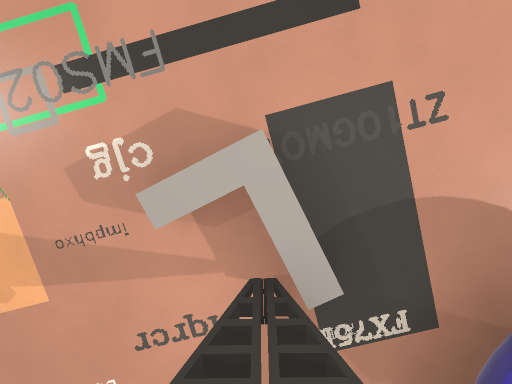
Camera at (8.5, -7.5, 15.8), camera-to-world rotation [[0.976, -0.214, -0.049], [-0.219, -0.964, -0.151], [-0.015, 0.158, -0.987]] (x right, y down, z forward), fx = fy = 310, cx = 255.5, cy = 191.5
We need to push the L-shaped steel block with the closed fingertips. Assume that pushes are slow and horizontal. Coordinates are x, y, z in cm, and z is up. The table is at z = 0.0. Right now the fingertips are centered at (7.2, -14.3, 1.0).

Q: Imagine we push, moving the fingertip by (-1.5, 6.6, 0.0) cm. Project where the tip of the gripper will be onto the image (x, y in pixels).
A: (203, 160)

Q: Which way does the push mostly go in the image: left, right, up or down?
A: up

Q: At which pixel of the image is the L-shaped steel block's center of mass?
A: (253, 207)

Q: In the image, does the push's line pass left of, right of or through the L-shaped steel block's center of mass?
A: Left of it

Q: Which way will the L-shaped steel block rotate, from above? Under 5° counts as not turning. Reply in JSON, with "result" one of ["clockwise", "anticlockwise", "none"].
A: {"result": "clockwise"}
